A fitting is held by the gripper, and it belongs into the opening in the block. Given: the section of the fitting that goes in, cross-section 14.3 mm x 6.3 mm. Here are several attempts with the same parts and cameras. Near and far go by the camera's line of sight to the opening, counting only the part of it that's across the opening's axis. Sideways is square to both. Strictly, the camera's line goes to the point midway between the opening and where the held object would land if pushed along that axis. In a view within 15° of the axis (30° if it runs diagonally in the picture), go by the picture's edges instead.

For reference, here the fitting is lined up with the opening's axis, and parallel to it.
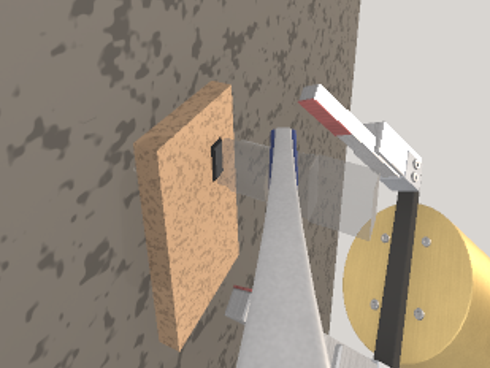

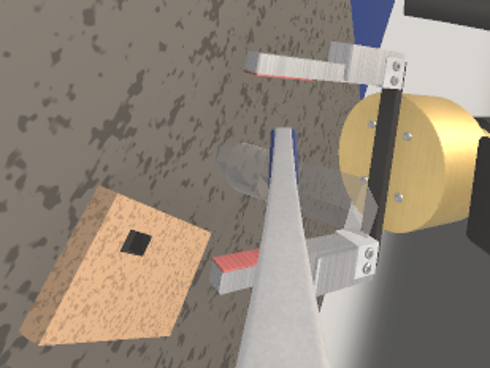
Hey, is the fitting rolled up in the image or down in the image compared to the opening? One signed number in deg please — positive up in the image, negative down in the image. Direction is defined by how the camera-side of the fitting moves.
10
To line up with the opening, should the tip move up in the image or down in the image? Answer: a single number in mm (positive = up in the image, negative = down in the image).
-33.6

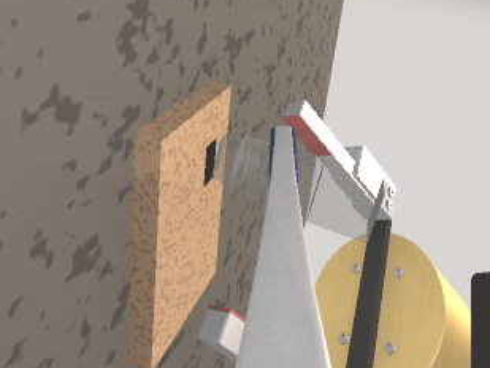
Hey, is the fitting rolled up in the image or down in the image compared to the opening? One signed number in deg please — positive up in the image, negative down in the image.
-1
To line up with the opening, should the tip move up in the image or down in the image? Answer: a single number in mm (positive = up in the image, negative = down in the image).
-3.1
